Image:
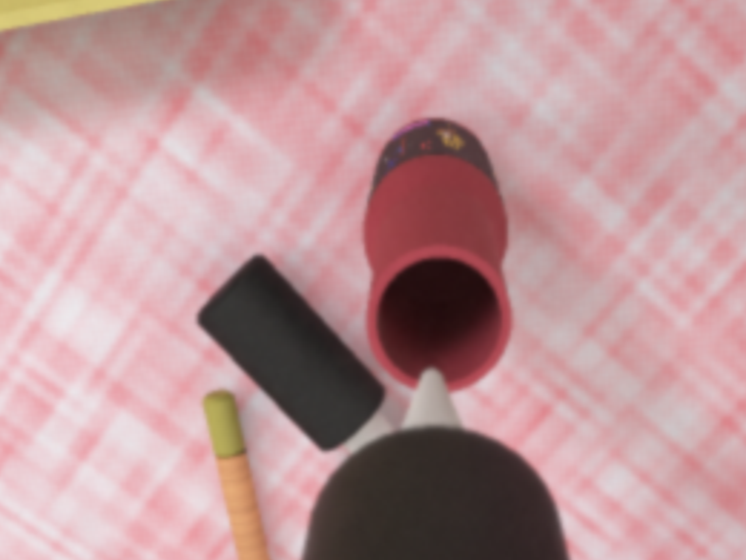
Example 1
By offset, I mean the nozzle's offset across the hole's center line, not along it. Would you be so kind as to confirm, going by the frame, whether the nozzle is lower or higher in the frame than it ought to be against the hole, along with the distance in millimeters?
Higher, 1.4 mm

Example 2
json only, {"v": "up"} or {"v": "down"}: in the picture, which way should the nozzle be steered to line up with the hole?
{"v": "down"}

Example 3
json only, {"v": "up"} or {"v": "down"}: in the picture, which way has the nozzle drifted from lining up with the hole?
{"v": "up"}

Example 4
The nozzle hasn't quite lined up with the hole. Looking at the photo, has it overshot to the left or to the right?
It has overshot to the left.

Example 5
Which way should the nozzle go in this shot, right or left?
It should go right.
